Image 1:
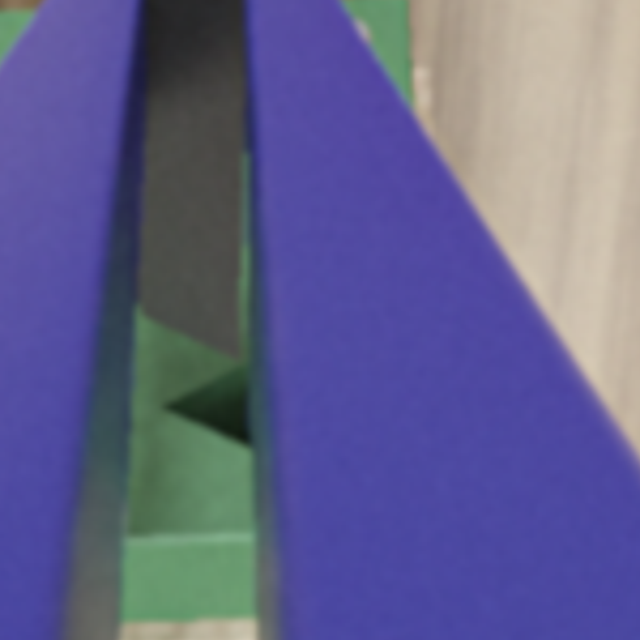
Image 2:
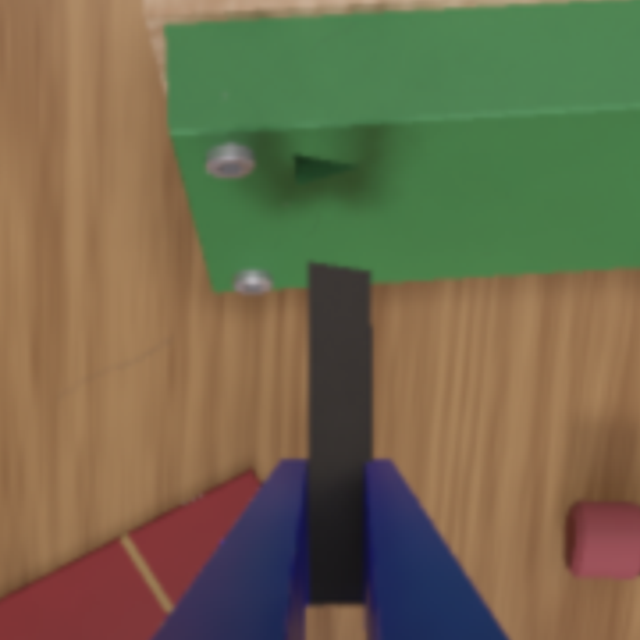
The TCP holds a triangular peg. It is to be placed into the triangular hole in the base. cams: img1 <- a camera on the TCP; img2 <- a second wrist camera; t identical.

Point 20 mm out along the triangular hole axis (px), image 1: (208, 236)
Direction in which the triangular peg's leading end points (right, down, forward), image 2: [0.00, -0.99, 0.11]
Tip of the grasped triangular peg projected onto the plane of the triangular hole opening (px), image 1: (217, 406)
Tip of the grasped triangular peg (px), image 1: (207, 316)
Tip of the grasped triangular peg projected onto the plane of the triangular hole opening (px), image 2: (323, 168)
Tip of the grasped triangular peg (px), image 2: (329, 270)
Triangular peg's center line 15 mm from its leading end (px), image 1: (206, 161)
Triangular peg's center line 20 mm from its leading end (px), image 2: (329, 465)

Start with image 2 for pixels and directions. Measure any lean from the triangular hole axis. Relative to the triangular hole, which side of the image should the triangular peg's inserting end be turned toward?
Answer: Left

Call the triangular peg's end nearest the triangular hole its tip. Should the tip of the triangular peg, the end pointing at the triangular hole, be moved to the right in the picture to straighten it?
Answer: No
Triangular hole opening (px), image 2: (317, 169)

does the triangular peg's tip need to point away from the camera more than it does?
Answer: yes
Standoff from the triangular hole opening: 11.2 mm

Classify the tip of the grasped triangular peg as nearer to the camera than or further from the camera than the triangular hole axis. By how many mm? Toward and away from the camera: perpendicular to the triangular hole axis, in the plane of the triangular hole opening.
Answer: 0.0 mm

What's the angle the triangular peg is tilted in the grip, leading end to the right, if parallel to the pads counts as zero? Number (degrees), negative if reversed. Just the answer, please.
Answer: 0
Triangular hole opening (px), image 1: (226, 405)
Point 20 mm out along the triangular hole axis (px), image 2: (328, 354)
